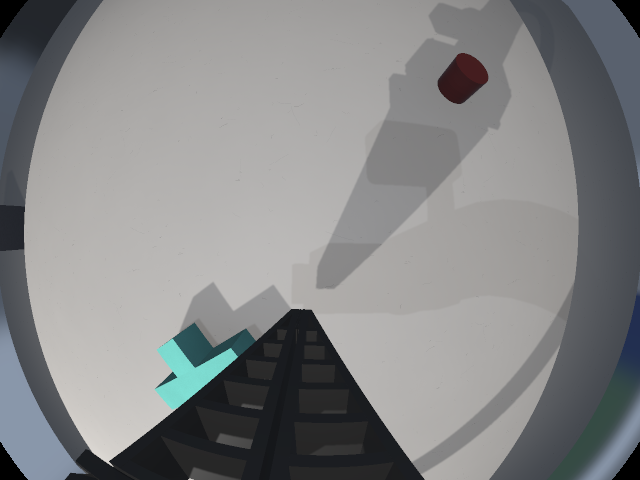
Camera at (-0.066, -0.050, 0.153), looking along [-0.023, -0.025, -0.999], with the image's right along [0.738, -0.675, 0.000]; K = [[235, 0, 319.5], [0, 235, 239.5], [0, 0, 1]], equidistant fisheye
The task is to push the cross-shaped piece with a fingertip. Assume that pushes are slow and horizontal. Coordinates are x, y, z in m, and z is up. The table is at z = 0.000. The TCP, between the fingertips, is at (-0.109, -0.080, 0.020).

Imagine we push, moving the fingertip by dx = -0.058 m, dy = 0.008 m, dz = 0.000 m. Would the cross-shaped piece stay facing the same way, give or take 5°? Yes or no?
Yes

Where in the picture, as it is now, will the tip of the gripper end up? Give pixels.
(231, 360)

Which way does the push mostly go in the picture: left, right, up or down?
left

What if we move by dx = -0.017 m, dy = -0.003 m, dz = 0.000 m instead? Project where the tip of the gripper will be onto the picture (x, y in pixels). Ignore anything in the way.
(284, 338)
